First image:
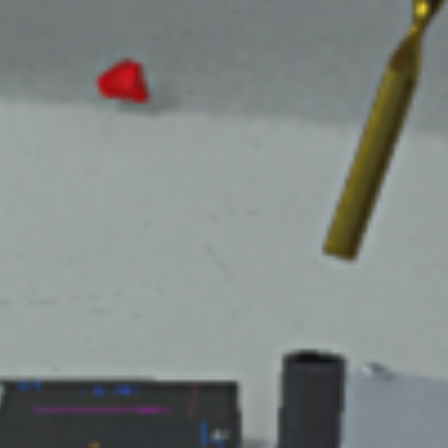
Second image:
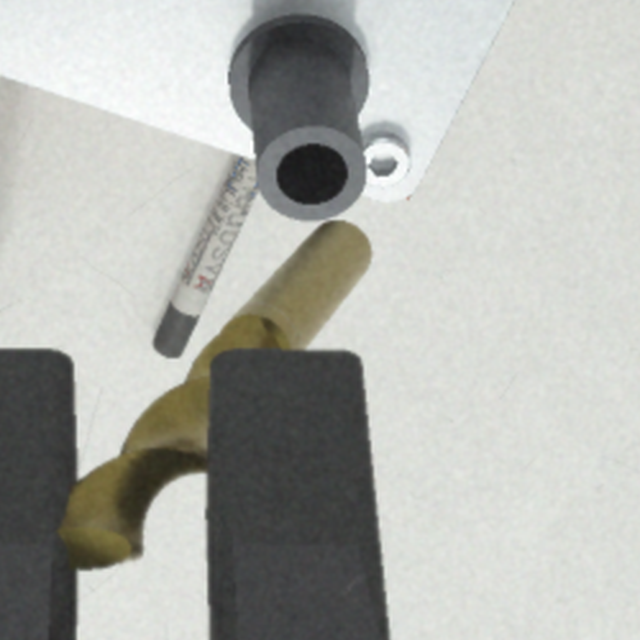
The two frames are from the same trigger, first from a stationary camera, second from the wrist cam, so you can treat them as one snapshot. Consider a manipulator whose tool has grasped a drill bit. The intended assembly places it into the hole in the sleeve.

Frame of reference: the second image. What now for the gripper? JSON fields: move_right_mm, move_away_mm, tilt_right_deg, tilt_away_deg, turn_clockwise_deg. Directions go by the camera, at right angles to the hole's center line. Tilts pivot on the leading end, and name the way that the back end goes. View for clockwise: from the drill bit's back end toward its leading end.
{"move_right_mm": -1.6, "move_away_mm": 2.3, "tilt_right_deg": 15, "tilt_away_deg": 20, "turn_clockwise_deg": 0}
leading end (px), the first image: (338,257)
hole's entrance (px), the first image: (314,359)
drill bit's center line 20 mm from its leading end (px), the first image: (379,140)
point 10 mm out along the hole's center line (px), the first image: (318,301)
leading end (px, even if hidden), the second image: (340,250)
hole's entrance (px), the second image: (312,174)
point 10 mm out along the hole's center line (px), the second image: (319,229)
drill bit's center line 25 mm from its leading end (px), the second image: (272,329)
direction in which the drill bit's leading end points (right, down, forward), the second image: [0.33, -0.17, 0.93]
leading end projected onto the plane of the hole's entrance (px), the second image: (325,151)
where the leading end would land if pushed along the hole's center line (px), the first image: (330,362)
